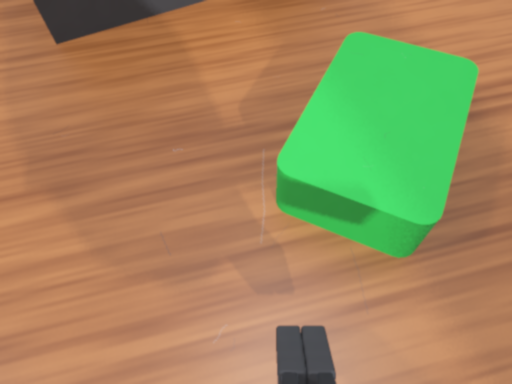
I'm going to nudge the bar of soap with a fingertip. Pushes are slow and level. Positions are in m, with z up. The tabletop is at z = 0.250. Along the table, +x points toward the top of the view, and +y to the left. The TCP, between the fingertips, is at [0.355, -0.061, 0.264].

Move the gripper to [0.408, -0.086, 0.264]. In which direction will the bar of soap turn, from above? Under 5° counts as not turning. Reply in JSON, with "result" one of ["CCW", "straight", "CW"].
{"result": "straight"}
